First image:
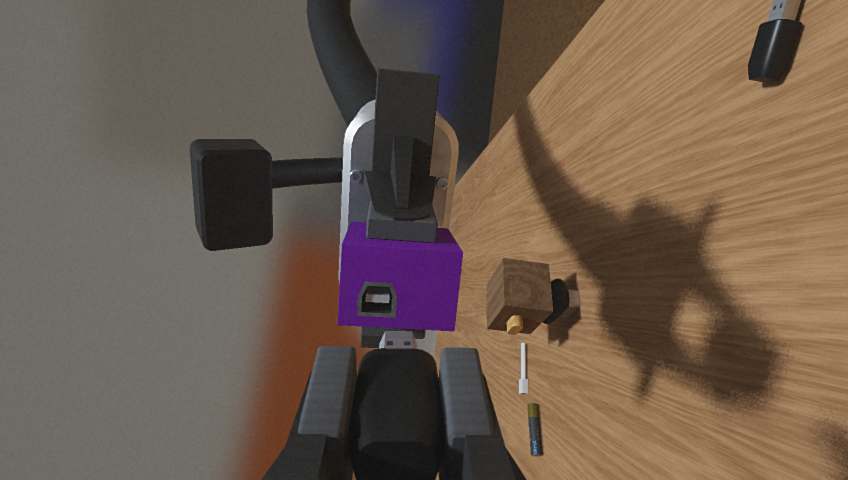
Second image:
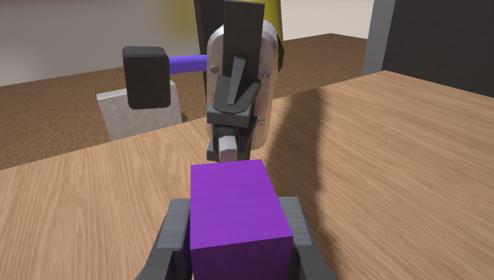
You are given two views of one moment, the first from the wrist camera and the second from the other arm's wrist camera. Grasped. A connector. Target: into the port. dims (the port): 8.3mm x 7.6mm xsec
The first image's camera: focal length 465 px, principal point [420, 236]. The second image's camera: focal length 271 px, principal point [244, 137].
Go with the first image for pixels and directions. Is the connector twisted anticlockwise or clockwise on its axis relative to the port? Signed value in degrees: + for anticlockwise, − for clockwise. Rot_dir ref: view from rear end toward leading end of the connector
+3
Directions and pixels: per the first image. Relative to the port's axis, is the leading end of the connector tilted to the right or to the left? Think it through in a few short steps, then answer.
Leading end at [398, 346]
30 mm back along its center line: [396, 441]
If it were straight, that would be at [402, 435]
The difference has a component of 6.0 px to the left
At about 6.63 px/mm, that's 6.0 / 6.63 = 0.9 mm
Its rear end leans asin(0.9 / 30) = 2° that way, so its leading end points to the right
Answer: Right
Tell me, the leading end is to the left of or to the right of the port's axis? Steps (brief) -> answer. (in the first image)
Leading end at [398, 346], port at [377, 299]
Gap along the axis ≈ 27.2 mm
Pushed straight in, it lands at [396, 301]
Its miss has a component of 18.6 px to the right
Scale that way ≈ 3.71 px/mm
Offset = 18.6 / 3.71 = 5.0 mm
Answer: Right
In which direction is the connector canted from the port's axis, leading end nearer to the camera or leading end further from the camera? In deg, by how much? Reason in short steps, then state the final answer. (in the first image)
Leading end at [398, 346]
30 mm back along its center line: [396, 441]
If it were straight, that would be at [402, 435]
The difference has a component of 6.5 px further from the camera
At about 5.84 px/mm, that's 6.5 / 5.84 = 1.1 mm
Its rear end leans asin(1.1 / 30) = 2° that way, so its leading end points nearer to the camera
Answer: Nearer, 2°
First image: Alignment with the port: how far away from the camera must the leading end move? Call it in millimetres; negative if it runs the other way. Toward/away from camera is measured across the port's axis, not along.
-0.5
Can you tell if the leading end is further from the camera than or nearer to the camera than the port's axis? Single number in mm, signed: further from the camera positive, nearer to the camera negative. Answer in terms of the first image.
+0.5
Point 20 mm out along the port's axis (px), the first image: [375, 330]
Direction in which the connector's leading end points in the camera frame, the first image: [-0.04, -0.25, 0.97]
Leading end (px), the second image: [228, 156]
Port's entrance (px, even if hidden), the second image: [237, 186]
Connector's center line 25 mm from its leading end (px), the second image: [224, 129]
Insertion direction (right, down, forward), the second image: [0.17, 0.47, -0.87]
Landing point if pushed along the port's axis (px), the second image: [237, 198]
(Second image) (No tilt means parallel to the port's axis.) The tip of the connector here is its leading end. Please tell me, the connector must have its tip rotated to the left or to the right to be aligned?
To the right.
